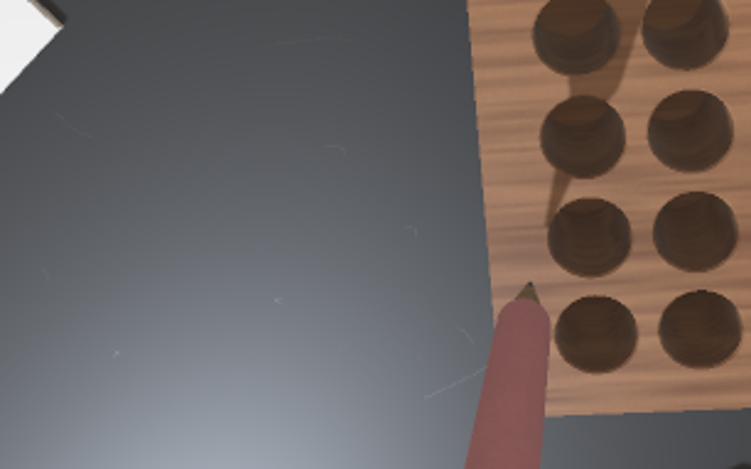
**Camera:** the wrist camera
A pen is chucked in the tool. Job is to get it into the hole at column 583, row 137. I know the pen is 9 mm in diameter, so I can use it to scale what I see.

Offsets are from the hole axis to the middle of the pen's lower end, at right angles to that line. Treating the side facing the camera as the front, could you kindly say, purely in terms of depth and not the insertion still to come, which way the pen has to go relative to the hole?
Toward the front
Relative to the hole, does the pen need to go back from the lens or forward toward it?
Forward toward the lens, 25 mm.
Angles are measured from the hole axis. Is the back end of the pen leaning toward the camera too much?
Yes
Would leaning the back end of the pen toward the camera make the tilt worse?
Yes
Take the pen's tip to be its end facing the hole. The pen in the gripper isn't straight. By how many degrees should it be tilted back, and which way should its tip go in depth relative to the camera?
9°, tip toward the camera
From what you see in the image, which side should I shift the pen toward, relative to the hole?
The right
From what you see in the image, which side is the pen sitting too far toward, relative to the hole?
The left
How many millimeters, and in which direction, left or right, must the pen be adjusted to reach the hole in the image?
12 mm, right
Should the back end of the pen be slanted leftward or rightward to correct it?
It should be slanted rightward.
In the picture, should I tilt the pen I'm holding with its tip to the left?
Yes
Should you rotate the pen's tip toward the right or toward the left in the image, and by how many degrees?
Toward the left, 3°
